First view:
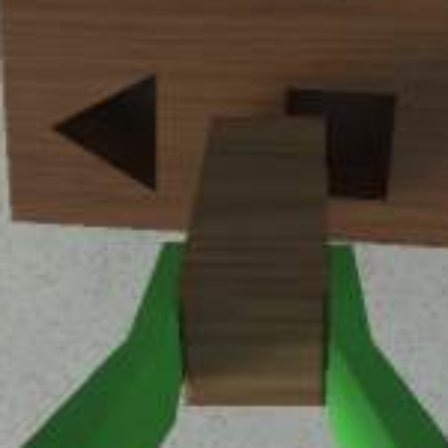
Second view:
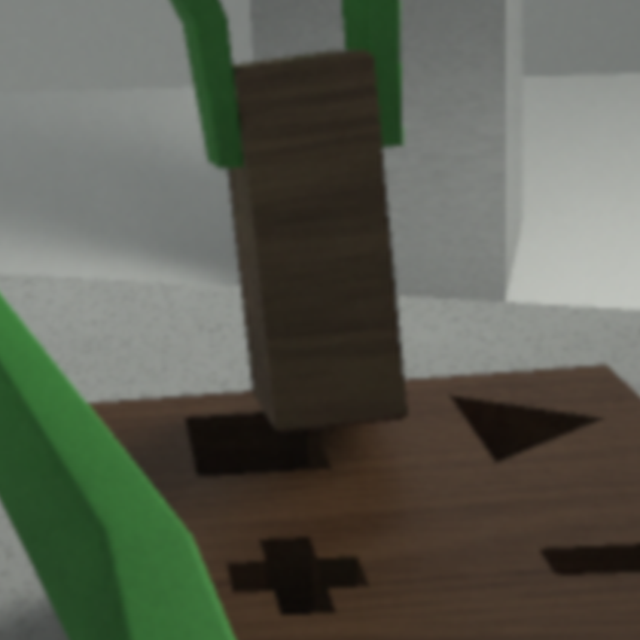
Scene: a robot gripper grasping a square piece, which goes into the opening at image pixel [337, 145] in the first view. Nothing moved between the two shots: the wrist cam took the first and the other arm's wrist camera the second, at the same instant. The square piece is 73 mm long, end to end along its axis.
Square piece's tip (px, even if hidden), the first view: (269, 165)
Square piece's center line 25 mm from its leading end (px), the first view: (265, 217)
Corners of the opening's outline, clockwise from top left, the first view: (285, 87), (397, 94), (387, 201), (279, 194)
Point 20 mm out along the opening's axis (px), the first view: (338, 170)
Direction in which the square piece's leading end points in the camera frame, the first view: [0.00, -0.53, 0.85]
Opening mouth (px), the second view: (253, 441)
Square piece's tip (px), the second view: (326, 409)
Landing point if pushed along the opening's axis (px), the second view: (327, 425)
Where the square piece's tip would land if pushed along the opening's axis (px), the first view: (270, 160)
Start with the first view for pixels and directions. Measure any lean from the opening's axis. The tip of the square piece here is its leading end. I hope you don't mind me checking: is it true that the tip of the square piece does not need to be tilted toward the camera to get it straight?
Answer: Yes
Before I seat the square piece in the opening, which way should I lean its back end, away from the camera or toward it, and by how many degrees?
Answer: Toward the camera, by 9 degrees.
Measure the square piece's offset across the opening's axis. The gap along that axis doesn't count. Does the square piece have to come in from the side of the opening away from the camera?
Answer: Yes
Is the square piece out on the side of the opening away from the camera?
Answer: Yes
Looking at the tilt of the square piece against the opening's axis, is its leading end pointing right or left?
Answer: Left
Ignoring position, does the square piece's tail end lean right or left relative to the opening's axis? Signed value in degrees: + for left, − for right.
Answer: -2
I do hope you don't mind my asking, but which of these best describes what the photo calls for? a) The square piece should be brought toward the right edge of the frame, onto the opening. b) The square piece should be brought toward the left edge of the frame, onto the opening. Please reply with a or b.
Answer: a
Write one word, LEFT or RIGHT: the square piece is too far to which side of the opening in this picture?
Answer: LEFT
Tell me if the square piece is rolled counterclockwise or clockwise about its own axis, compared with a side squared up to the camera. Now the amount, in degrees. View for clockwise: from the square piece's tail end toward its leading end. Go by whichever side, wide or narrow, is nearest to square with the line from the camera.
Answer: Counterclockwise, 5°
